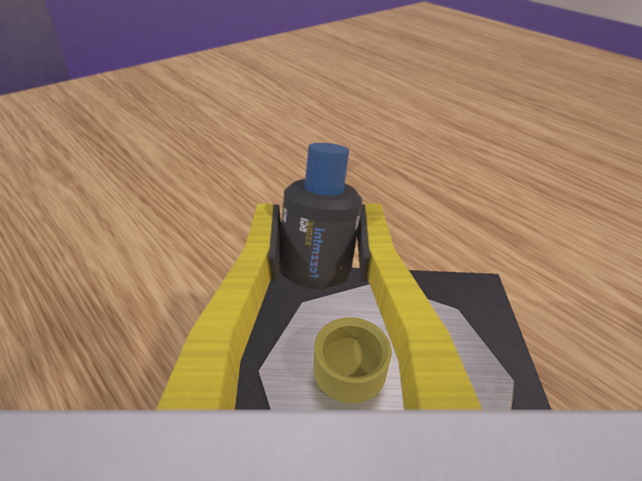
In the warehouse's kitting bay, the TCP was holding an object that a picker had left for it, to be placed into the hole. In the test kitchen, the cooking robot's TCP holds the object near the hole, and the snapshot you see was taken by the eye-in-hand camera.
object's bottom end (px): (314, 273)
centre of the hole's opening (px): (352, 347)
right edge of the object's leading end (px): (343, 277)
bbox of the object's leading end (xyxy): [284, 259, 343, 289]
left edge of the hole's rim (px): (322, 344)
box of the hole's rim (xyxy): [323, 323, 383, 374]
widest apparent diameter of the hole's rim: 61 px
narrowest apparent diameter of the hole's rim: 50 px
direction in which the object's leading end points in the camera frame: [-0.11, 0.90, 0.42]
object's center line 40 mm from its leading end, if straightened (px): (318, 165)
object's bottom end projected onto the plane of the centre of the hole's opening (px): (310, 366)
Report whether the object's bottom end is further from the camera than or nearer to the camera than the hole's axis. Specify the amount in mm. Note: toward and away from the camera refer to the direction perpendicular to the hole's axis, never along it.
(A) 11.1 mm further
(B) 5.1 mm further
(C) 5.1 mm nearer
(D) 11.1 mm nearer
D
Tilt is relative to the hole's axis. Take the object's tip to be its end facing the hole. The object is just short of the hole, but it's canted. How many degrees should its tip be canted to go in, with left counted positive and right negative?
-3°
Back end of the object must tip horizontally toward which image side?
Left
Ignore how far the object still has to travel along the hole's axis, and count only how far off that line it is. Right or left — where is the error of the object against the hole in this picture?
Left
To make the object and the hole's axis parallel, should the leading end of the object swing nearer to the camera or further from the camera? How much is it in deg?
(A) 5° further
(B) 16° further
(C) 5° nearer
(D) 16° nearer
B
